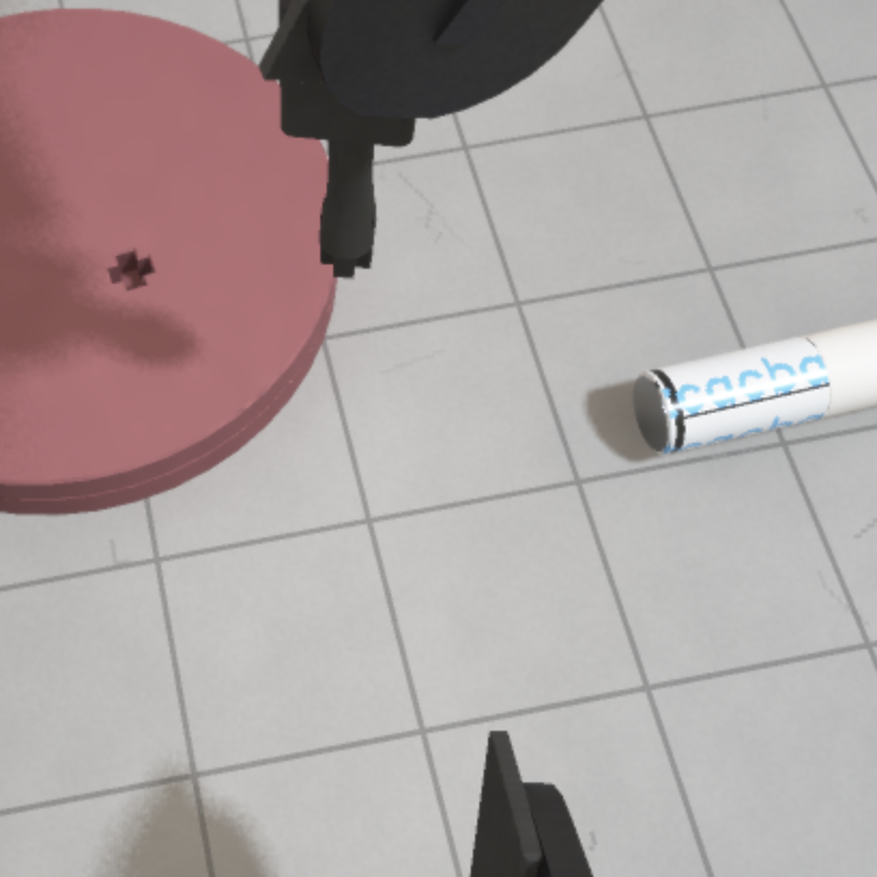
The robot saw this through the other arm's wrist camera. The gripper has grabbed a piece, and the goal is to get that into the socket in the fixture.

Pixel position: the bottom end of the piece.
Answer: (346,258)

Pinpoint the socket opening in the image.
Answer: (130,269)

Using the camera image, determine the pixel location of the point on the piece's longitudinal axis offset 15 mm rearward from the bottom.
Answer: (350,162)

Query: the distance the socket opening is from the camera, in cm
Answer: 17.5 cm

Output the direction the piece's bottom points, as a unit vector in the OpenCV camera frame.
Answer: [0.05, 0.50, 0.87]

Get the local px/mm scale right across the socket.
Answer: 7.8

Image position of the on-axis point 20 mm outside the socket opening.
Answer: (113,173)

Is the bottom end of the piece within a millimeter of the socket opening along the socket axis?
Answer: no

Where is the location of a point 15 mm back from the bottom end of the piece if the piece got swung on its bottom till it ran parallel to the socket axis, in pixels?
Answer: (353,168)

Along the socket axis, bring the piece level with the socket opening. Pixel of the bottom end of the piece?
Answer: (335,389)

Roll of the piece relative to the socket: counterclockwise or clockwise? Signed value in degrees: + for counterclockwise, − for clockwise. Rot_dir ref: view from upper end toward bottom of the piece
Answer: -27

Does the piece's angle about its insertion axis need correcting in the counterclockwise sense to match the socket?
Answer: Yes.

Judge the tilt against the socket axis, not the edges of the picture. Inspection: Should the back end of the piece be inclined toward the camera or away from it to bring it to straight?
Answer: The back end should be inclined 3° toward the camera.

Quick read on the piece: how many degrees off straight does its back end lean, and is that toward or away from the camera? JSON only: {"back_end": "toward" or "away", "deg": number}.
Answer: {"back_end": "away", "deg": 3}

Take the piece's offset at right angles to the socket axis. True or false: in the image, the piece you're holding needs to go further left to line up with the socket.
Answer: True

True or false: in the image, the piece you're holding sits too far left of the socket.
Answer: False

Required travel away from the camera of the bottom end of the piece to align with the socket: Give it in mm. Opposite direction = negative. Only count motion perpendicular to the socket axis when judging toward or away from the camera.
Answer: +19
